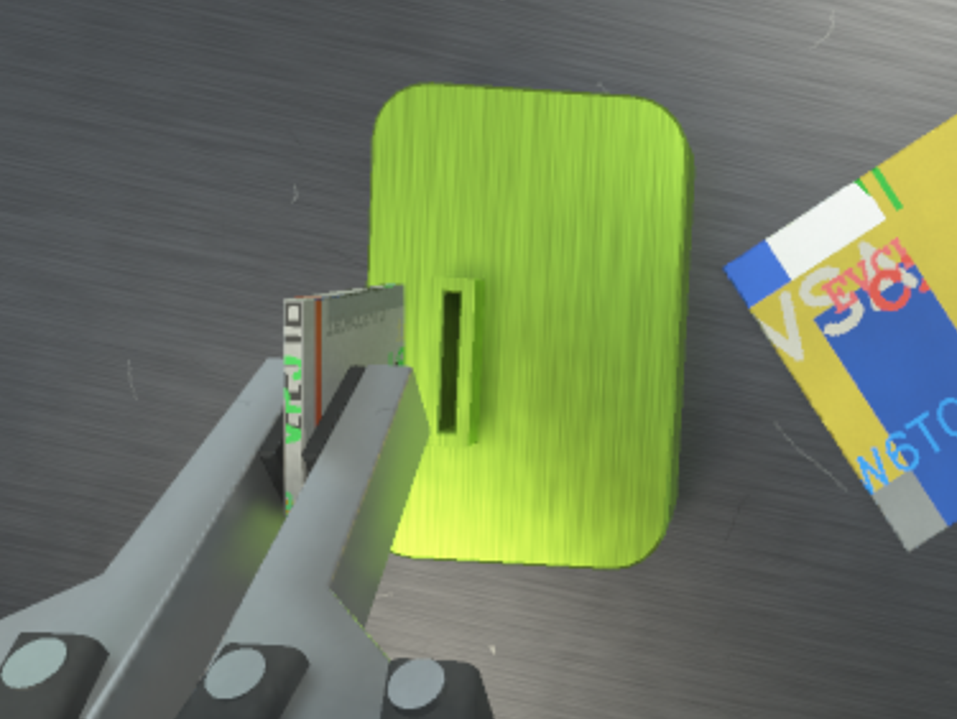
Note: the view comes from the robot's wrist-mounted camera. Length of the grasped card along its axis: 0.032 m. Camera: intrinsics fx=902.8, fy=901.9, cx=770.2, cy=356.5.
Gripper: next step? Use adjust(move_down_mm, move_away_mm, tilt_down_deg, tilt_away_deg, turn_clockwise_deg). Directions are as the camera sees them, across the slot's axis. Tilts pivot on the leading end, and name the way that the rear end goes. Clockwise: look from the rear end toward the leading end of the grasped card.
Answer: adjust(0.7, 2.8, -5, 2, 0)
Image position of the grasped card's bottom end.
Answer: (396, 367)
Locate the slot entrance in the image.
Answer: (449, 362)
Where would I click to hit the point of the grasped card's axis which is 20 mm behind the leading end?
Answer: (339, 391)
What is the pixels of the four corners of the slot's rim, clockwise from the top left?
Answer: (443, 292), (459, 293), (454, 432), (438, 431)
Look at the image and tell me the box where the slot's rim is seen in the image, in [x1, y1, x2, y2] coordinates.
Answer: [438, 292, 459, 432]
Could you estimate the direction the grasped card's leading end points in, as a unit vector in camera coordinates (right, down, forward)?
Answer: [-0.06, -0.14, 0.99]
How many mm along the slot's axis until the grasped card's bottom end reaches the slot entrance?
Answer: 29.4 mm
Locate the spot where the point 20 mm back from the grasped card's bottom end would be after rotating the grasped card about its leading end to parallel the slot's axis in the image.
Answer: (330, 378)
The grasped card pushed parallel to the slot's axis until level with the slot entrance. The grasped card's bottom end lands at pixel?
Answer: (464, 355)
